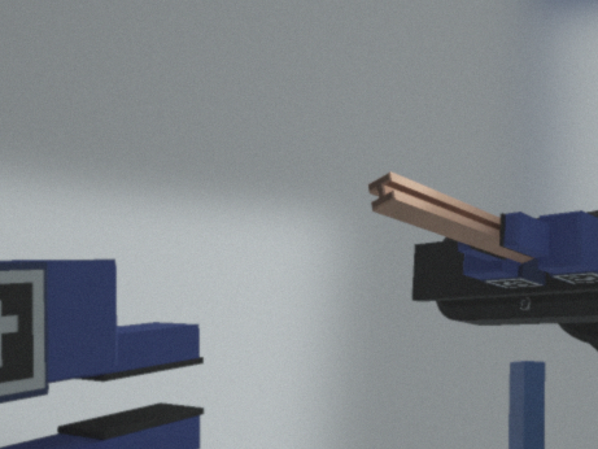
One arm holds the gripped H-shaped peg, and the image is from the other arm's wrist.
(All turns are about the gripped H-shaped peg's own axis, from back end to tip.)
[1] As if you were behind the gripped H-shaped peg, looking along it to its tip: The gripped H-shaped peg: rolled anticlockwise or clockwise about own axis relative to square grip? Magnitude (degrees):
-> clockwise, 17.3 deg
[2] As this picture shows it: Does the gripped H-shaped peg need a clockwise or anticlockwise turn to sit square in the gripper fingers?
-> clockwise
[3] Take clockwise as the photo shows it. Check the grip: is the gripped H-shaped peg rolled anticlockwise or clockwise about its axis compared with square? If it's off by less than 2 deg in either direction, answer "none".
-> anticlockwise
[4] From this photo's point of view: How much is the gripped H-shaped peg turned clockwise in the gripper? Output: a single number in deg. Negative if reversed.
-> -17.3
